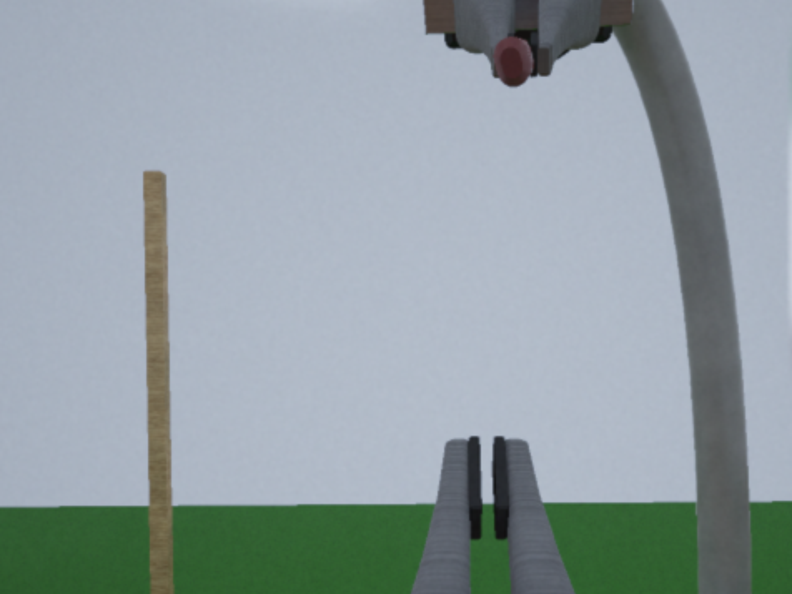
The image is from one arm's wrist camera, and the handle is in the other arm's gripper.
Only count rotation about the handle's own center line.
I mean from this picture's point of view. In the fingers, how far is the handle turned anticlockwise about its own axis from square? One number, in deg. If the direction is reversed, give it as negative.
16
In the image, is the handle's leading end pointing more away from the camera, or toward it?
Toward
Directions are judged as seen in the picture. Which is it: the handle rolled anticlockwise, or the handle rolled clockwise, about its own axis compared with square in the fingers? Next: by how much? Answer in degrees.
Anticlockwise, 16°
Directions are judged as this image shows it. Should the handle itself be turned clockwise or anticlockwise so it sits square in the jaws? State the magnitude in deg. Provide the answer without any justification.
Clockwise, 16°
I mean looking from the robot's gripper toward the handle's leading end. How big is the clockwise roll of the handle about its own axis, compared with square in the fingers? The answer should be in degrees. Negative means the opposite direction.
16
